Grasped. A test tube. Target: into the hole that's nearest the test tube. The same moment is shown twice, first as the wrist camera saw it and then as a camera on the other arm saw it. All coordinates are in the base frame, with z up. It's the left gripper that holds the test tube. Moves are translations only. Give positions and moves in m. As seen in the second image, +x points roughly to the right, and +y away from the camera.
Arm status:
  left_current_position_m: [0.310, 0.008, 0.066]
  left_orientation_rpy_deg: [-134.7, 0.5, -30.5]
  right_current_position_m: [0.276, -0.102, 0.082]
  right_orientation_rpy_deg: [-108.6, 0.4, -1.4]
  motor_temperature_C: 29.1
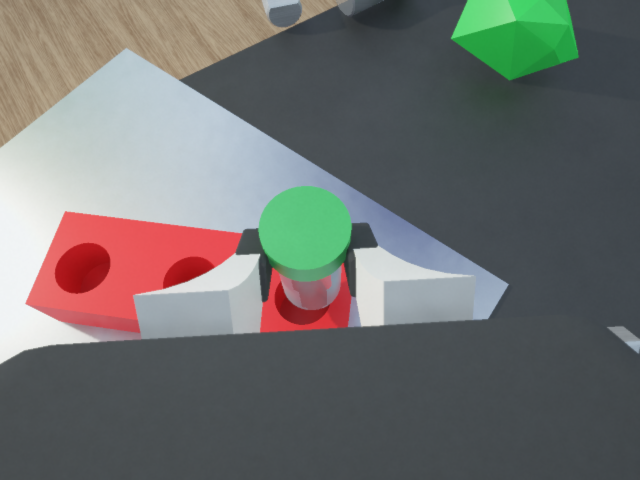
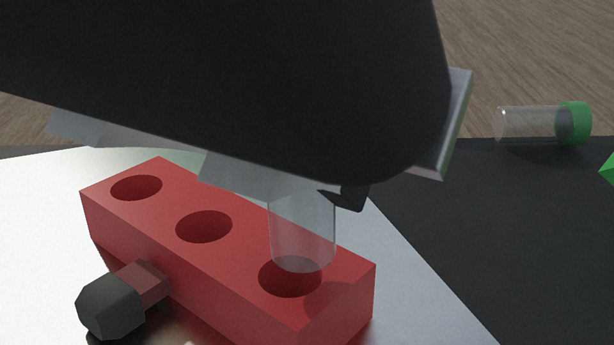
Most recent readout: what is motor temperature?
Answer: 29.1 C
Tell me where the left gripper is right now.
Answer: [0.310, 0.008, 0.066]
